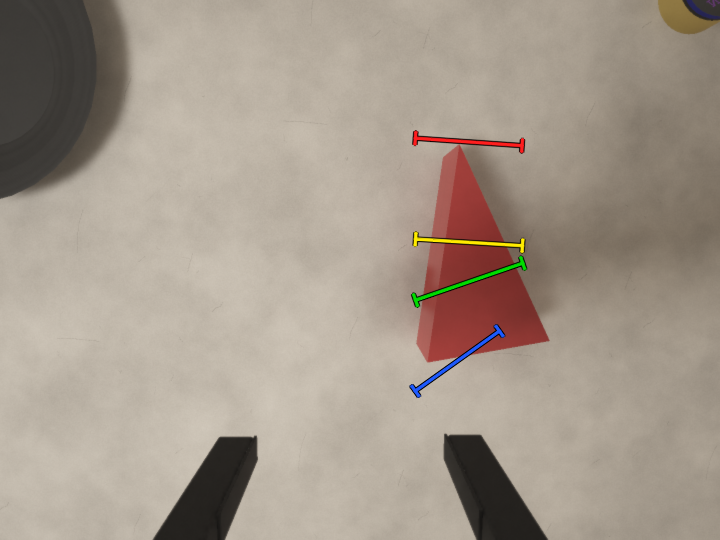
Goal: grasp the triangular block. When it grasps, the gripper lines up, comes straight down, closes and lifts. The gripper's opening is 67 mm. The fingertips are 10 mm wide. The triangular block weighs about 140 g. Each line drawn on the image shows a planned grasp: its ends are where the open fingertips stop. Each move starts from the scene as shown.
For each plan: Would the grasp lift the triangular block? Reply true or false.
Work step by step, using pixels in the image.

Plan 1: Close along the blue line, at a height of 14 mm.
Open fingertips: (415, 390) and (499, 331)
Way in: a finger hits the triangular block at (529, 323).
Answer: false

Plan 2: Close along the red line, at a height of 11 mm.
Open fingertips: (415, 138) and (522, 145)
Way in: clear.
Between the pads: nothing. They close 3 mm to the side of it.
Answer: false
